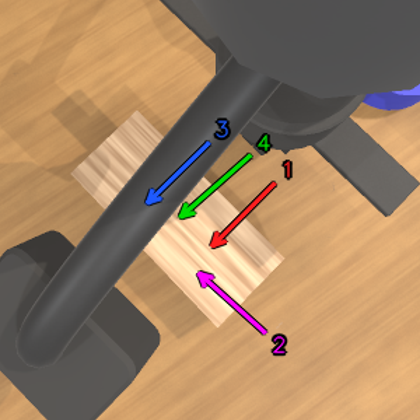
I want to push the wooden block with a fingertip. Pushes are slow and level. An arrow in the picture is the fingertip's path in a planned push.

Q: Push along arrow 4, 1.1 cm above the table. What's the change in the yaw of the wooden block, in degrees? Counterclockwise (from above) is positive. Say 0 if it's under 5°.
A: 0
